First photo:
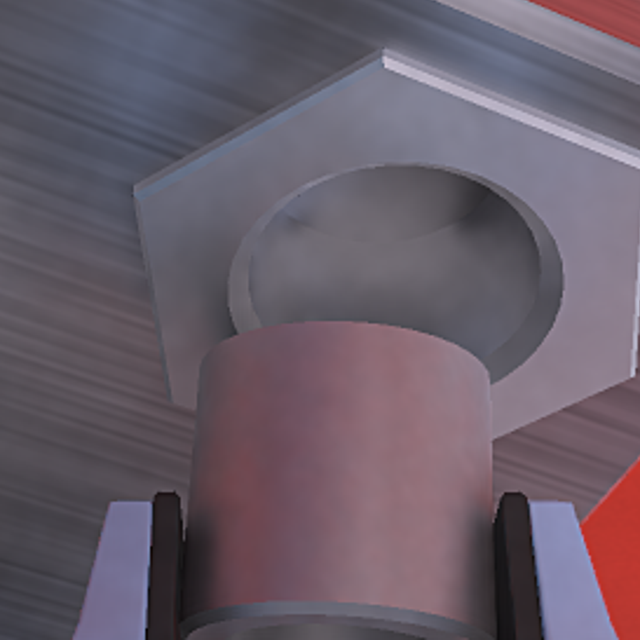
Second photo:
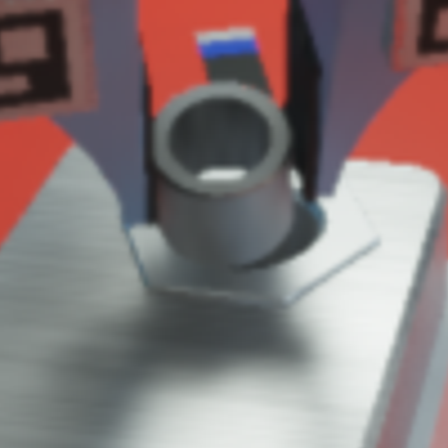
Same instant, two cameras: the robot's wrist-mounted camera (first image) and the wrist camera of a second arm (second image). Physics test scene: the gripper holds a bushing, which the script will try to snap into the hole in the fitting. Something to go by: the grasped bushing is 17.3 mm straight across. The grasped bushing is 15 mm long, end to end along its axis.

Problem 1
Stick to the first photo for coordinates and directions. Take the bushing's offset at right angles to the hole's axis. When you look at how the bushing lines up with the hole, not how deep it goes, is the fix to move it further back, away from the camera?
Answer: No
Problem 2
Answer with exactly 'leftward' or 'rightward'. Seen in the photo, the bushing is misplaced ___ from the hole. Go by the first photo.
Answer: leftward
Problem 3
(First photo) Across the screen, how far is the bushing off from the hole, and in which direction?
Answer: 3 mm to the left
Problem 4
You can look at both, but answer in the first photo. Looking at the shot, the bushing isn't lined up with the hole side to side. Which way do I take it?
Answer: Right
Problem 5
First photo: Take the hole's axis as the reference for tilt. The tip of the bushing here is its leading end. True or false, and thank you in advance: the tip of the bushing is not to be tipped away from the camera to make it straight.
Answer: False
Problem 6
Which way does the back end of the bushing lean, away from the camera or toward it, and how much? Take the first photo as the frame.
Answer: Away from the camera, 22 degrees.
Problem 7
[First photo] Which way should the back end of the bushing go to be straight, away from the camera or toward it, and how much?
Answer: Toward the camera, 22 degrees.
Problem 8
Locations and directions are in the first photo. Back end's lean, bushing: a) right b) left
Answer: b
